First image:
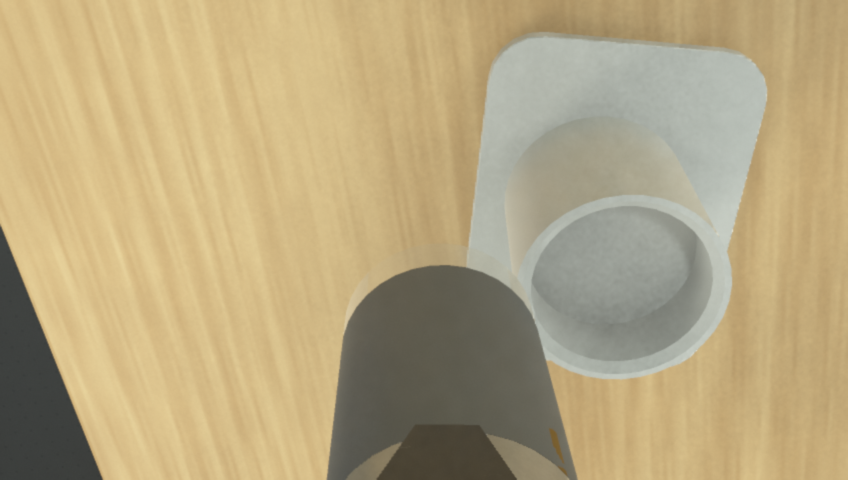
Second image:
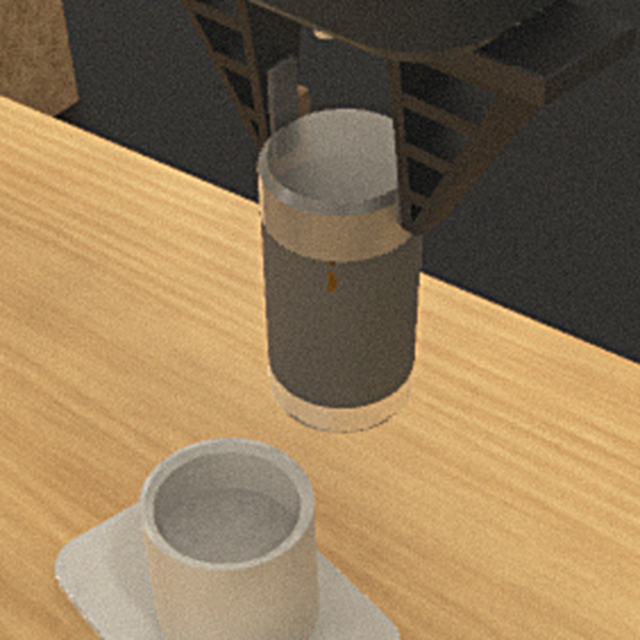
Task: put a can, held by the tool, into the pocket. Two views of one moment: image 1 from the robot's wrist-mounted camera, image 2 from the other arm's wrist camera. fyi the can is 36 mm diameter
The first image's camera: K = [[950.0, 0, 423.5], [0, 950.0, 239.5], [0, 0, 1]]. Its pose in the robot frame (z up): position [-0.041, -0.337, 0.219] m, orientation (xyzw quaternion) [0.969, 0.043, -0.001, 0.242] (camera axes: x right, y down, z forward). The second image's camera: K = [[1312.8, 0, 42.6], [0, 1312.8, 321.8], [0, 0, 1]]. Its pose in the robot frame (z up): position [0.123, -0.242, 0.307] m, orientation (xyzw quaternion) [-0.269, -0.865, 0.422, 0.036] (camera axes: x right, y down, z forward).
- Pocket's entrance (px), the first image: [622, 292]
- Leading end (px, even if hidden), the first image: [438, 324]
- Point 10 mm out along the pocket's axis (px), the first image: [630, 317]
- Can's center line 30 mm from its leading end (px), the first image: [445, 413]
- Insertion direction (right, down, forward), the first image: [0.02, -0.47, 0.88]
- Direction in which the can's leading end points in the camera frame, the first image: [-0.02, -0.40, 0.92]
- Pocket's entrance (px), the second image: [225, 500]
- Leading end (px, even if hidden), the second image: [340, 383]
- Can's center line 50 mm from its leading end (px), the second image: [341, 241]
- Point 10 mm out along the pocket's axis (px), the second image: [222, 474]
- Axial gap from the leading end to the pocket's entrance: 0.0178 m
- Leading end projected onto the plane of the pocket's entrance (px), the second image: [341, 431]
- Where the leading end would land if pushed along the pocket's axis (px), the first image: [439, 277]
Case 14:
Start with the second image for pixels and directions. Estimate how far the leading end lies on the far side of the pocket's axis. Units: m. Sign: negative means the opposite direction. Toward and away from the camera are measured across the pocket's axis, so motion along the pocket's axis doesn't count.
+0.0224
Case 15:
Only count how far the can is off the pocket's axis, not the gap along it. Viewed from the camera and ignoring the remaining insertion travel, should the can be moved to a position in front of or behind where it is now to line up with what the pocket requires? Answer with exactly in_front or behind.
in_front
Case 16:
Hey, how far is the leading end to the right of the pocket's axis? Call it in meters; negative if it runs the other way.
+0.0312
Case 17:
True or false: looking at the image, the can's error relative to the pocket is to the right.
True
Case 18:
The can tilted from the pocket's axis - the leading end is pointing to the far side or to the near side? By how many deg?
Far side, 5°
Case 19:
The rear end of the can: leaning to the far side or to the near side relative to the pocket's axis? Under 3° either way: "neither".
Near side
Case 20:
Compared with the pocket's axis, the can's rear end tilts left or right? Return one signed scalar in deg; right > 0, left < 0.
+1
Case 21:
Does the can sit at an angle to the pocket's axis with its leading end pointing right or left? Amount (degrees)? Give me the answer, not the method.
Left, 1°
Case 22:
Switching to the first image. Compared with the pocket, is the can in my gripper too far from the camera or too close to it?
It's too close to the camera.
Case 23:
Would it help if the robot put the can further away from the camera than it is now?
Yes
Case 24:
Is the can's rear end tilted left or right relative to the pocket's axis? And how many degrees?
Right, 3°
